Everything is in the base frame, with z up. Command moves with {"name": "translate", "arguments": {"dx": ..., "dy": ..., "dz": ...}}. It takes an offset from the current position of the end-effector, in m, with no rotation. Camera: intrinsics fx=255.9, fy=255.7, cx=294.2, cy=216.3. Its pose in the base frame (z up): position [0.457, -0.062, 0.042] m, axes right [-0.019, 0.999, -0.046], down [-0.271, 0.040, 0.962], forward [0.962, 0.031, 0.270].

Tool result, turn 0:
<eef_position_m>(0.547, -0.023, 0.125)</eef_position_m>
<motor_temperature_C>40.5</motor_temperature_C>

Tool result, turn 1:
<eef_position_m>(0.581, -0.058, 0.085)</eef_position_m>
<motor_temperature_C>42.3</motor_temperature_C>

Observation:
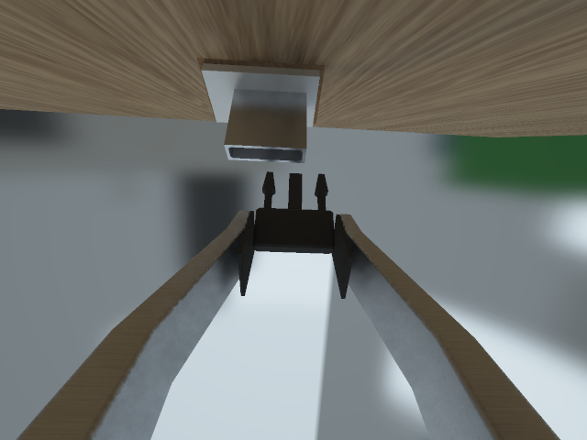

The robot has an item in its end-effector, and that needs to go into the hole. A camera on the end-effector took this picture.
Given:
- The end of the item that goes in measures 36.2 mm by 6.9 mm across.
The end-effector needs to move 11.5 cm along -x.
{"name": "translate", "arguments": {"dx": -0.115, "dy": 0.000, "dz": 0.000}}
